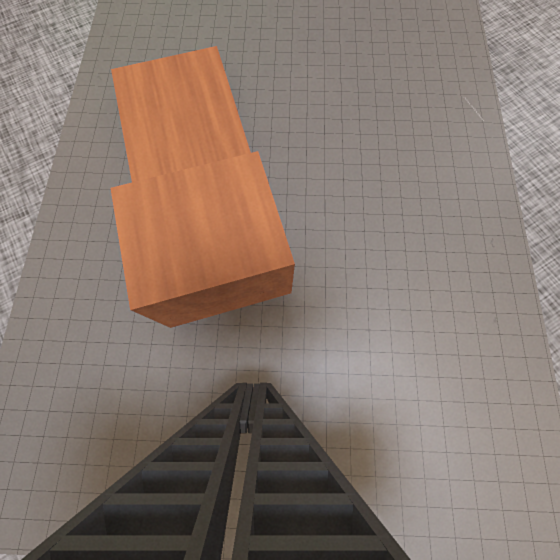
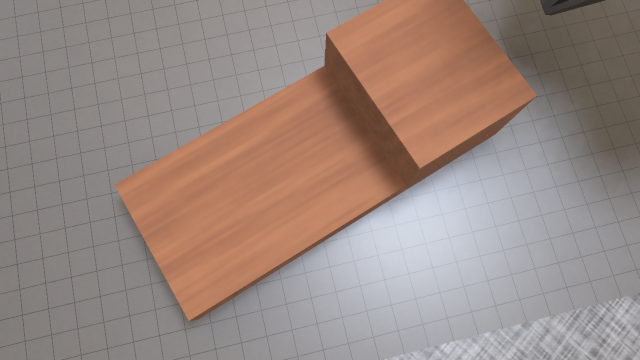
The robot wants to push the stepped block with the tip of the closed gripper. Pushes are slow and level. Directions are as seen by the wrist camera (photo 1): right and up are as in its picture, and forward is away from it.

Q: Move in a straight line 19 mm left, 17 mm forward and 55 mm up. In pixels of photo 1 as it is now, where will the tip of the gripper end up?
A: [211, 239]

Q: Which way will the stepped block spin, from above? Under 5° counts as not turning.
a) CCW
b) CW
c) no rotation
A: c
